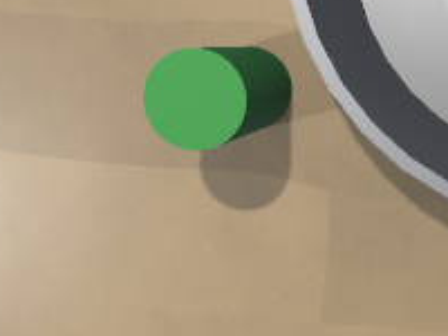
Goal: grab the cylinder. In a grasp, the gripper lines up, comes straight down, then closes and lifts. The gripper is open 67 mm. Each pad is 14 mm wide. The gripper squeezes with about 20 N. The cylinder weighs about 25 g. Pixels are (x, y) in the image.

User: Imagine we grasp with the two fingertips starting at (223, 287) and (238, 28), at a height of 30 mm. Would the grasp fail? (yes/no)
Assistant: no
